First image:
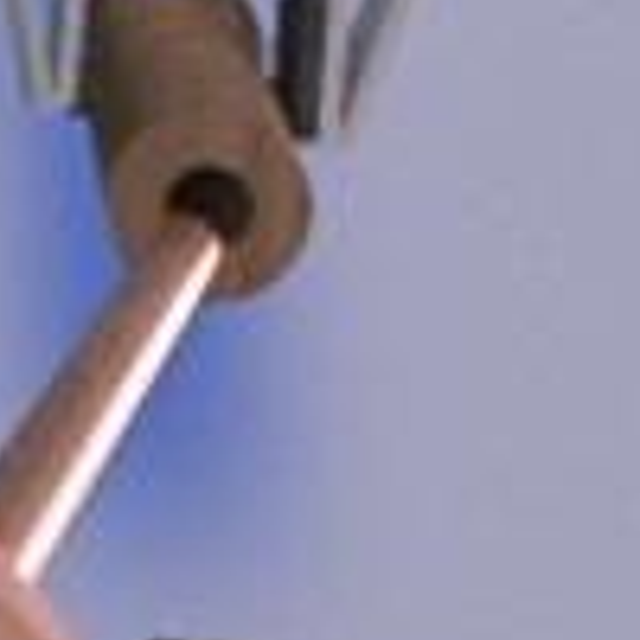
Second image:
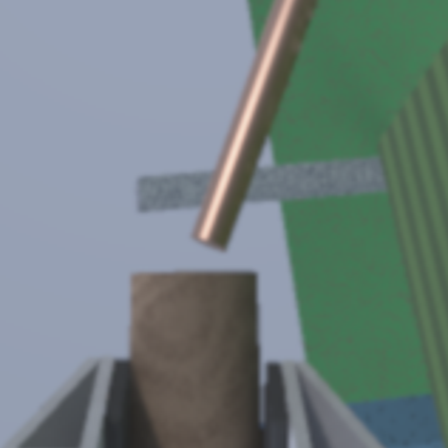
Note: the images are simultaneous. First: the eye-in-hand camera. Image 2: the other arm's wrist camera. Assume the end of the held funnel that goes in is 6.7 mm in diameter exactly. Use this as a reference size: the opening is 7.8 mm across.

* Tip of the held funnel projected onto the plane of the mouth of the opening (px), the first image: [181, 226]
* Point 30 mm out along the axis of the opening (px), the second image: [191, 51]
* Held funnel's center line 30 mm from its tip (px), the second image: [278, 48]
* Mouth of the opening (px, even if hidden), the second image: [194, 273]
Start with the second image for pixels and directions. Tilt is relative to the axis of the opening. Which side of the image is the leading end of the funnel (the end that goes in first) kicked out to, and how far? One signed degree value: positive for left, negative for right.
22°
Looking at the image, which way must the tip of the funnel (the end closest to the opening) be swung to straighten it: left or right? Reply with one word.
right
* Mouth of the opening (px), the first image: [208, 208]
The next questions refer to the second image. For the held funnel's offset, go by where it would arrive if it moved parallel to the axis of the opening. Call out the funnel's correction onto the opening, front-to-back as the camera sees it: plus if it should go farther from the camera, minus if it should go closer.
-2 mm
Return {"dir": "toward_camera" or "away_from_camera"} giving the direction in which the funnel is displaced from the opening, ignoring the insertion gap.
{"dir": "away_from_camera"}
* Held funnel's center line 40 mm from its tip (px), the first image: [20, 506]
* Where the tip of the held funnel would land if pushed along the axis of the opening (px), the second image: [208, 273]
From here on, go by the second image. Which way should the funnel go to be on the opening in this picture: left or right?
left
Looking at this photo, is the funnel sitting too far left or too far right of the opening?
It's sitting too far right.
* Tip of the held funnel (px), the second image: [208, 243]
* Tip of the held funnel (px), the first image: [186, 246]
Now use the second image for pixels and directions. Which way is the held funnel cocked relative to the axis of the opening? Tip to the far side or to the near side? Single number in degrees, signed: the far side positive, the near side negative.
-6
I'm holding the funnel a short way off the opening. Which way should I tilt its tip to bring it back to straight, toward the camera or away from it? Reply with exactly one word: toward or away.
away
